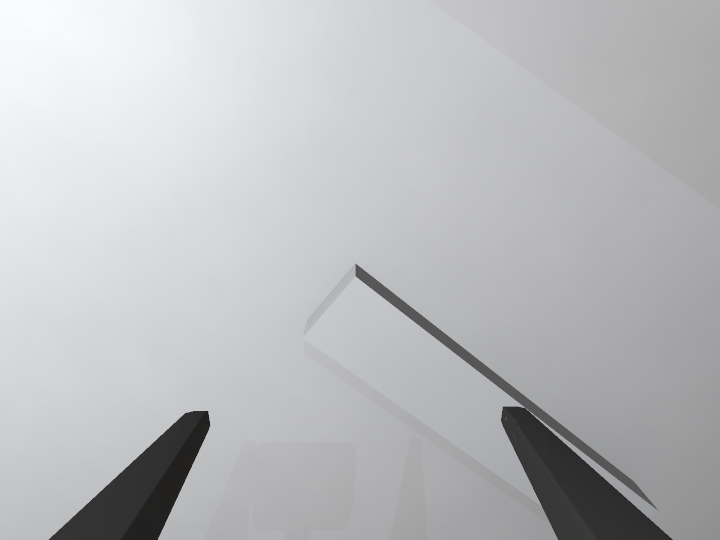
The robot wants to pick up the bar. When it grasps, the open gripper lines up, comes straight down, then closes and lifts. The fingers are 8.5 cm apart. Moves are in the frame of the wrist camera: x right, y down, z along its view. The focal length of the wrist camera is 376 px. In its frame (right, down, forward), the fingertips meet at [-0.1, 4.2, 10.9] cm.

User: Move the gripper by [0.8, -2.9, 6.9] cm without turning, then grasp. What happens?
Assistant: It slips out as the fingers close.

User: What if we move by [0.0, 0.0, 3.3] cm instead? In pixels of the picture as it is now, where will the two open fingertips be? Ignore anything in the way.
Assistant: [244, 383] and [468, 380]

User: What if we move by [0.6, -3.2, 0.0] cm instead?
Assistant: [230, 309] and [522, 305]

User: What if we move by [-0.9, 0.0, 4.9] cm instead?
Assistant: [234, 371] and [435, 369]

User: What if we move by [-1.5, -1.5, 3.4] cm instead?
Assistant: [205, 344] and [429, 341]

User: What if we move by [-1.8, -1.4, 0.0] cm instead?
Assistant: [146, 369] and [439, 365]

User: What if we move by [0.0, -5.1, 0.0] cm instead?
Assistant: [209, 242] and [501, 239]

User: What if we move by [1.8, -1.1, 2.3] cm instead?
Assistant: [288, 361] and [529, 357]

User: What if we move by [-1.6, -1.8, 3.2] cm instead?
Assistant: [201, 337] and [428, 335]
